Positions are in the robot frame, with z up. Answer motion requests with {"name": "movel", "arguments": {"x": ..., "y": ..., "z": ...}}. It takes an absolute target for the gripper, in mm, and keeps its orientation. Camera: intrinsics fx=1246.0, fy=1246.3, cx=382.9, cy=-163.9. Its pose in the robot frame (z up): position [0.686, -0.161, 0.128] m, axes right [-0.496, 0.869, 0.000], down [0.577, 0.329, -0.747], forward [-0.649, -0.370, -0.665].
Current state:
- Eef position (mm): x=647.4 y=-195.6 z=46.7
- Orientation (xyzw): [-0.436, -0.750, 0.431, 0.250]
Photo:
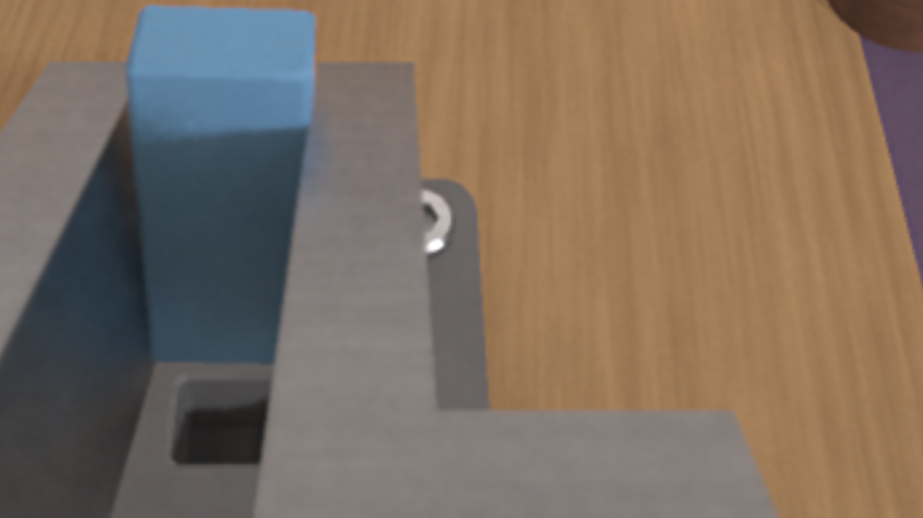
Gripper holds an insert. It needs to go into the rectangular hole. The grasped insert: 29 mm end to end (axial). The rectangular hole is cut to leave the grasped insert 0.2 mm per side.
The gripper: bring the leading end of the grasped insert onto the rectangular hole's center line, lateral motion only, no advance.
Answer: {"name": "movel", "arguments": {"x": 647.6, "y": -195.7, "z": 46.7}}
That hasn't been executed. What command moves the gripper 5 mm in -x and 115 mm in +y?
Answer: {"name": "movel", "arguments": {"x": 642.4, "y": -80.6, "z": 46.7}}
